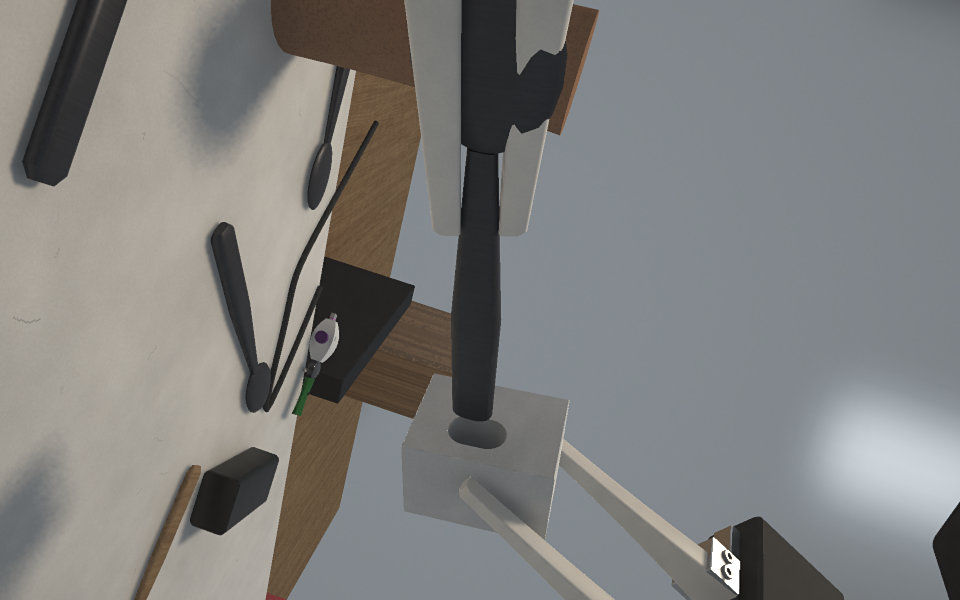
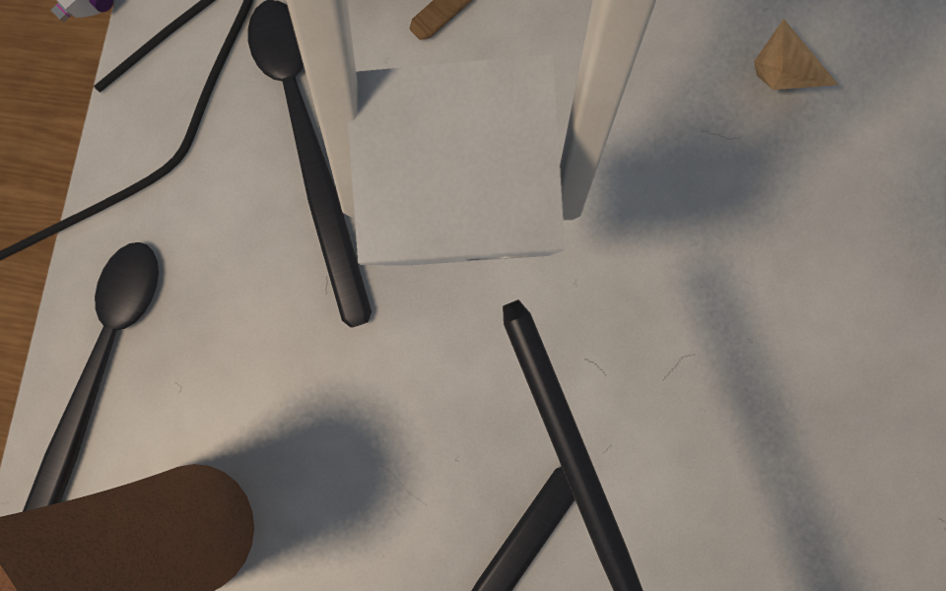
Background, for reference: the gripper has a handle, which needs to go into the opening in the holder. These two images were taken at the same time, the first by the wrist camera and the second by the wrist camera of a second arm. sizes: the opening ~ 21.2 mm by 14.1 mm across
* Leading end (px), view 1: (472, 414)
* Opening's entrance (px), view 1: (477, 431)
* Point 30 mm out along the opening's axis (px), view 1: (480, 368)
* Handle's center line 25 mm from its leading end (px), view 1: (473, 380)
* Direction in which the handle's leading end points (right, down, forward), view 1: [-0.03, 0.57, 0.82]
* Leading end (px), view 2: (510, 302)
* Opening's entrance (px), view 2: (496, 258)
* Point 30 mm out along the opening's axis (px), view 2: (505, 386)
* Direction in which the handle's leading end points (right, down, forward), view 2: [-0.38, -0.93, 0.05]
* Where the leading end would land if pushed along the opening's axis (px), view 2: (507, 257)
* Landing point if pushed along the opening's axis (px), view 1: (471, 436)
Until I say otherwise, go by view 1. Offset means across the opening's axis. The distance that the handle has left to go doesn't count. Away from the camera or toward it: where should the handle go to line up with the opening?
Away from it
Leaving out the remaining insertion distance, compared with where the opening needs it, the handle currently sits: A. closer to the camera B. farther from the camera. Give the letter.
A
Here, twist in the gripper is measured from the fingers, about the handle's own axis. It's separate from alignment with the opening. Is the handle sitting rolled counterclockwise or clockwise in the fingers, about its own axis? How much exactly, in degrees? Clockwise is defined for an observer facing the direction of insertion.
14.8° clockwise
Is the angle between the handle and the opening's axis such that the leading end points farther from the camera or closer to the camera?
Farther
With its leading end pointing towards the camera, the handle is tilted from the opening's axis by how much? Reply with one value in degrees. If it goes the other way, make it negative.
-19.0
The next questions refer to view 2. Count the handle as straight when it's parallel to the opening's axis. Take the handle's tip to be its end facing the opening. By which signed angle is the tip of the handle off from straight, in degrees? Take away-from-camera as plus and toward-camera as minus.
+4.3°
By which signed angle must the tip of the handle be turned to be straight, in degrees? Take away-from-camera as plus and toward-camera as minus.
-4.3°
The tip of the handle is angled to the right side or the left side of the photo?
It is angled to the left side.
